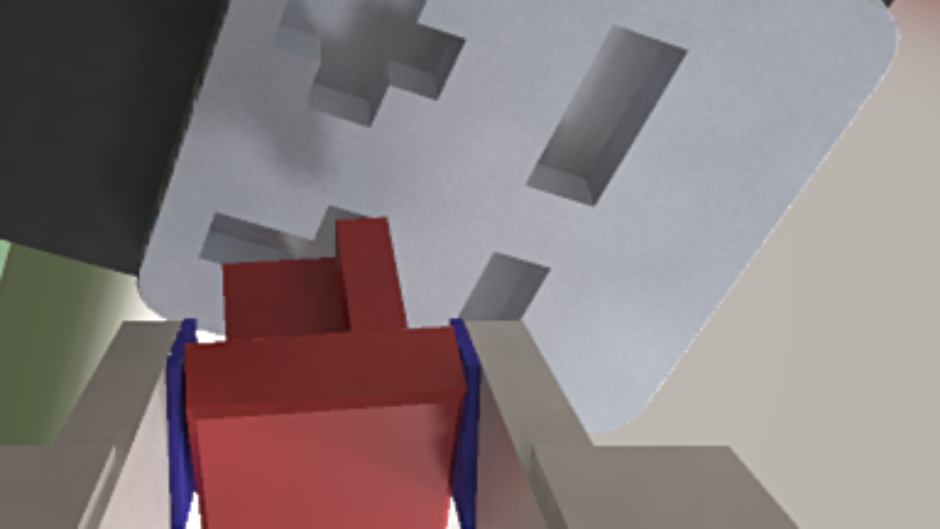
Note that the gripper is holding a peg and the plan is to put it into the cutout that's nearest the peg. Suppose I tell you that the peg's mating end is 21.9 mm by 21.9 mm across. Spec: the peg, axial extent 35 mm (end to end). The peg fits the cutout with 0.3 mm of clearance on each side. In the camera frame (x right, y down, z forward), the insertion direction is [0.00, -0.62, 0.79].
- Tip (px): [303, 274]
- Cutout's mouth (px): [278, 255]
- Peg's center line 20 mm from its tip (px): [316, 387]
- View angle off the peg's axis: 46 degrees
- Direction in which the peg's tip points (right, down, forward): [-0.09, -0.72, 0.69]
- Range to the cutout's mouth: 18.4 cm
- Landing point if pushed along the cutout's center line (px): [304, 214]
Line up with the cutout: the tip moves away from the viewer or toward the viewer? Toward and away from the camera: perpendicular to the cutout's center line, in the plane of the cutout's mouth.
Away
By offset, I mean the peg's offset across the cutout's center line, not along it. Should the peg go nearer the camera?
No
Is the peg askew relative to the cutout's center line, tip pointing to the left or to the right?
Left
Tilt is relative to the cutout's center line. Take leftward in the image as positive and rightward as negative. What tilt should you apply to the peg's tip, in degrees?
-6°
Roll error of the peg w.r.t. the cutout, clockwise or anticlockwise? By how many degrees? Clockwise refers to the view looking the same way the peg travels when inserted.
20 degrees anticlockwise
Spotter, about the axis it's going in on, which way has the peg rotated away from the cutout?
Counterclockwise
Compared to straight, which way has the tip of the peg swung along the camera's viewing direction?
Toward the camera
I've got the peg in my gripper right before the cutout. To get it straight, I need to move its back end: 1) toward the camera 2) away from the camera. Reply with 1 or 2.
1
